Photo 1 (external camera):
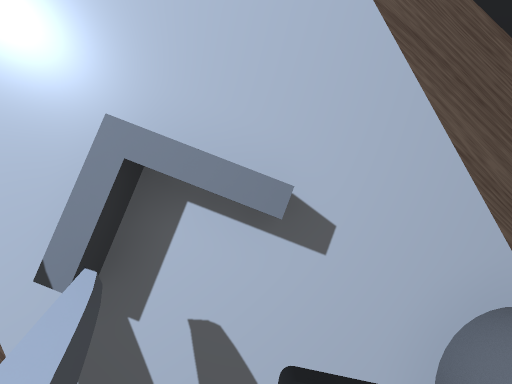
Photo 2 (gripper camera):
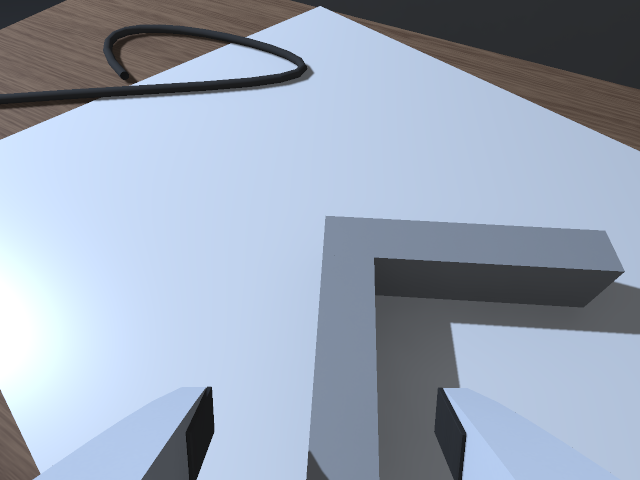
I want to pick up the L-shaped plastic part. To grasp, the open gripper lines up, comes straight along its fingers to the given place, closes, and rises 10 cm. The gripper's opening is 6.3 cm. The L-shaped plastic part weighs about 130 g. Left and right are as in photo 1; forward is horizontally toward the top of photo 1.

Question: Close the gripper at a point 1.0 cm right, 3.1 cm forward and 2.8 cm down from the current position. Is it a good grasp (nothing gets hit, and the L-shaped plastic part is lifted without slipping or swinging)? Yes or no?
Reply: Yes
